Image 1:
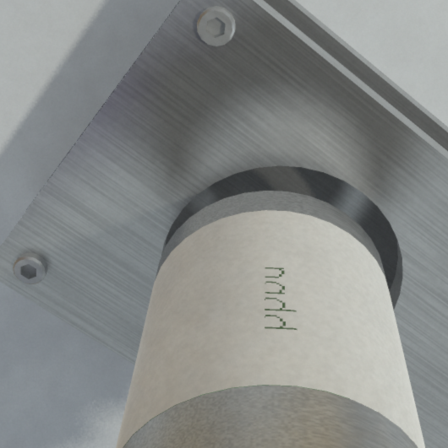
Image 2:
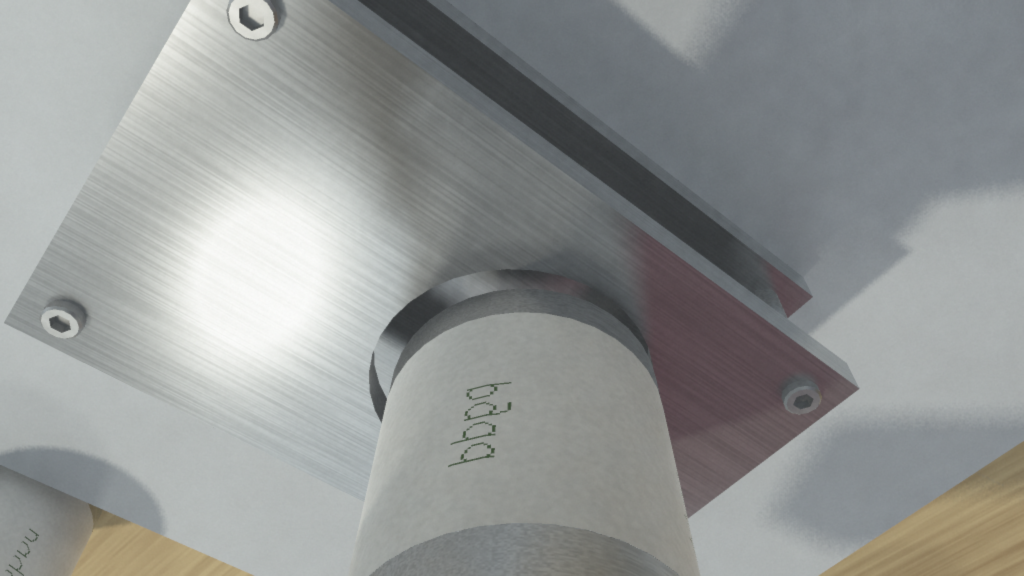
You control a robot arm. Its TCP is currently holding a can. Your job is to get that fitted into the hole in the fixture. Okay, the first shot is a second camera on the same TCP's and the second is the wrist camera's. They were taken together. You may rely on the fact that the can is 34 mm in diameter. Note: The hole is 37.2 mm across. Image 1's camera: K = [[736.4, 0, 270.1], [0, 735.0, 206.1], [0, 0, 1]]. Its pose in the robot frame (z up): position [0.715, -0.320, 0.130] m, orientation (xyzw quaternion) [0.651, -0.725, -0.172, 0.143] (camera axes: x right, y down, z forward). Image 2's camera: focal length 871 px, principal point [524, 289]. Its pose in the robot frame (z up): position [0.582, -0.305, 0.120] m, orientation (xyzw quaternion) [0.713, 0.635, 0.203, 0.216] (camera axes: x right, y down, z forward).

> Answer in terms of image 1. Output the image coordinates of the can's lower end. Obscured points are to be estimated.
[270, 282]
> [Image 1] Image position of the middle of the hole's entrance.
[281, 277]
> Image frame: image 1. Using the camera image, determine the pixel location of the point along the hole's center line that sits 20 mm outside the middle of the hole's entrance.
[280, 358]
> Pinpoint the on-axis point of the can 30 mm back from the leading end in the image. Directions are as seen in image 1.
[270, 434]
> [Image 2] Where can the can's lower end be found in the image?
[524, 394]
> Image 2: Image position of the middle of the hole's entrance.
[511, 388]
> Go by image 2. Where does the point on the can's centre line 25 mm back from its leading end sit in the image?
[524, 539]
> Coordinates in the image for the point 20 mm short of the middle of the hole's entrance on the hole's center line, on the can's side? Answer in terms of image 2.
[512, 505]
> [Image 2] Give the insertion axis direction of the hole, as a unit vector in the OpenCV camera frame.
[-0.02, -0.57, 0.82]
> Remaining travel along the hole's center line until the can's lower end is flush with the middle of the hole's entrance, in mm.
1.3 mm
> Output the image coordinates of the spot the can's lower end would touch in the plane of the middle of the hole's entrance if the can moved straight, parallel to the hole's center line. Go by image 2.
[523, 387]
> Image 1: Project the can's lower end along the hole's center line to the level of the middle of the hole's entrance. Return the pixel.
[270, 277]
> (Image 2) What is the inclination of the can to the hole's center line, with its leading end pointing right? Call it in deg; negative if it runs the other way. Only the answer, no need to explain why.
1
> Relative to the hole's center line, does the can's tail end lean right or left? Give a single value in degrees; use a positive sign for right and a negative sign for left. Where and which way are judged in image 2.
-1
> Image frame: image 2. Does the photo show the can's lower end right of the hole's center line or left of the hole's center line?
Right
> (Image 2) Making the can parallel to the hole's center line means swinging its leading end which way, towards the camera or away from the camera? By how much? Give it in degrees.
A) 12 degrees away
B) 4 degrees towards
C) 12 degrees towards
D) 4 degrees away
B
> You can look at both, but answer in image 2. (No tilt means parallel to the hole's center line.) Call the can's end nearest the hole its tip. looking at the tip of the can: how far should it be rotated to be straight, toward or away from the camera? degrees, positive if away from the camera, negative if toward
-4°
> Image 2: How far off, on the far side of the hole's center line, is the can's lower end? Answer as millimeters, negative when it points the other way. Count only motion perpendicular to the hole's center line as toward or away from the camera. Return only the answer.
0.0
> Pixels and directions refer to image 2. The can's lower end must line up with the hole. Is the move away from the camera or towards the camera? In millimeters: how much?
0.0 mm
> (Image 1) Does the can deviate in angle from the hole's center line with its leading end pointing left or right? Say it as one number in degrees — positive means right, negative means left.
-1
